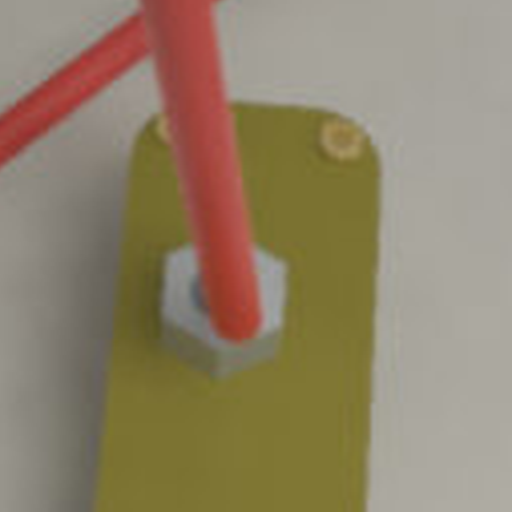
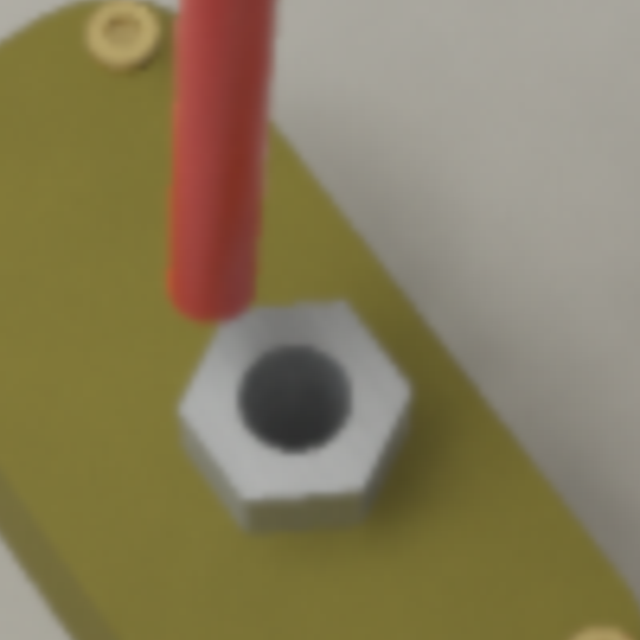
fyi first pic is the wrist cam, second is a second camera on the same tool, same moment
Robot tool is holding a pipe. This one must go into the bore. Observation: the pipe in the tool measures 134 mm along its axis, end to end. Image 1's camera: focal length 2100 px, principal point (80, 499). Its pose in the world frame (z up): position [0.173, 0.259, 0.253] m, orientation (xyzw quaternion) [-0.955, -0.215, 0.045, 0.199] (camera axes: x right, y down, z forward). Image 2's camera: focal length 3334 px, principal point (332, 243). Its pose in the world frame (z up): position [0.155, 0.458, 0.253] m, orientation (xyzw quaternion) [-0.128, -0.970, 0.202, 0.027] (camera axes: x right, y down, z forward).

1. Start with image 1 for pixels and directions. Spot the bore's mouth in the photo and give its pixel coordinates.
(224, 289)
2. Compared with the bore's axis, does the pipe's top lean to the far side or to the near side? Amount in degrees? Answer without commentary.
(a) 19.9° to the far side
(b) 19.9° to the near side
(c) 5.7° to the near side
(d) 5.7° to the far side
c
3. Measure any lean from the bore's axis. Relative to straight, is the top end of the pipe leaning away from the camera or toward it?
It leans 5.7 degrees toward the camera.
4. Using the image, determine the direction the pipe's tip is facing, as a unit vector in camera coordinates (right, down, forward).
[0.15, 0.32, 0.93]
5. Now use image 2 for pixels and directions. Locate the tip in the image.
(212, 286)
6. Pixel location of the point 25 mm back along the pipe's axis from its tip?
(224, 75)
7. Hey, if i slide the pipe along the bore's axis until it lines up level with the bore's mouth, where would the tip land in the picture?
(215, 327)
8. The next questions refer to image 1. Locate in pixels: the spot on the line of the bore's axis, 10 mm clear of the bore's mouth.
(229, 246)
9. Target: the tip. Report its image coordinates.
(236, 317)
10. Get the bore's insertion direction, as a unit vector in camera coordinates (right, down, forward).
[0.00, 0.40, 0.92]
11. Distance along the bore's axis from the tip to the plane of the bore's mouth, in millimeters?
7.5 mm
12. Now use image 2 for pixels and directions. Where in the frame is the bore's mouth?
(295, 399)
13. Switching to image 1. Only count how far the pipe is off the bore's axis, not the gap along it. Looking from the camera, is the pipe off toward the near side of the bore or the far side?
Near side
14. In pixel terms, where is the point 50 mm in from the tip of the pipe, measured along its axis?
(194, 97)
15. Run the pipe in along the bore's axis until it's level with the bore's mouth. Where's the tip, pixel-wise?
(232, 348)
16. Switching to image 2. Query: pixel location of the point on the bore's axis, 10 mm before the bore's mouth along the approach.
(293, 346)
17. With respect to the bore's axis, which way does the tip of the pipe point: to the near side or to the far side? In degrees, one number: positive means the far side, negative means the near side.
-8.7
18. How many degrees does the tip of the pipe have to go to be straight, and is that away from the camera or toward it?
8.7°, away from the camera
